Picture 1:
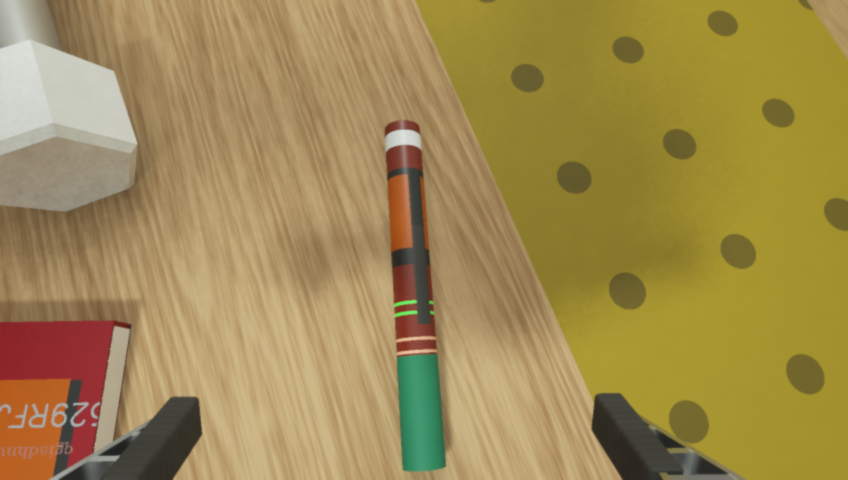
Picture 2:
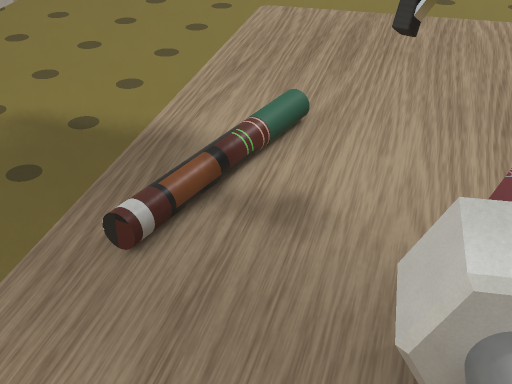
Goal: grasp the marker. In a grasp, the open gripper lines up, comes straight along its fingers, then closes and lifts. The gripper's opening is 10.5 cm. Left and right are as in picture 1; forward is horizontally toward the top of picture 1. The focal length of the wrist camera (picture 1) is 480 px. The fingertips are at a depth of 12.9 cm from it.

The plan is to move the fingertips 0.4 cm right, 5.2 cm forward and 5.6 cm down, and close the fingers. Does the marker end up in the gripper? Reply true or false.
true

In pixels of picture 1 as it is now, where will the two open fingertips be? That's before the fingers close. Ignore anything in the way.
(282, 273) and (537, 274)

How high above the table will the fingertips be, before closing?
0.8 cm
